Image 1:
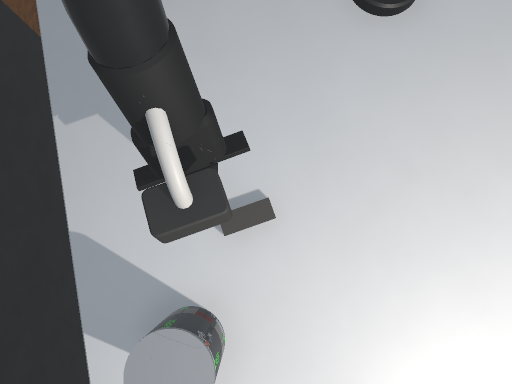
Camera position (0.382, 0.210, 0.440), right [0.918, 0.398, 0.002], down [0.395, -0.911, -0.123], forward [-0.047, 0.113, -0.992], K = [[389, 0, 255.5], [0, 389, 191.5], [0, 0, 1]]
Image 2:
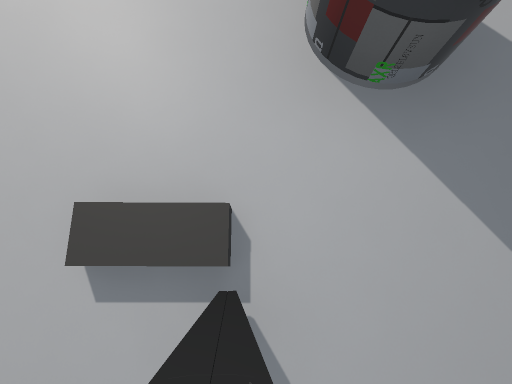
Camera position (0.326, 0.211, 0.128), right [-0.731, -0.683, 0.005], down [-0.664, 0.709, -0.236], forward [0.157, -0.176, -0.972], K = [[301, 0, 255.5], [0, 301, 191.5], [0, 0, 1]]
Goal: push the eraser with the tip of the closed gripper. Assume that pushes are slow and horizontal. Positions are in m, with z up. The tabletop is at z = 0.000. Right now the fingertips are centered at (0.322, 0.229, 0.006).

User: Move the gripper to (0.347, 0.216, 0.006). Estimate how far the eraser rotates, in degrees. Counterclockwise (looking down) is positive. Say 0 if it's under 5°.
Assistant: 25
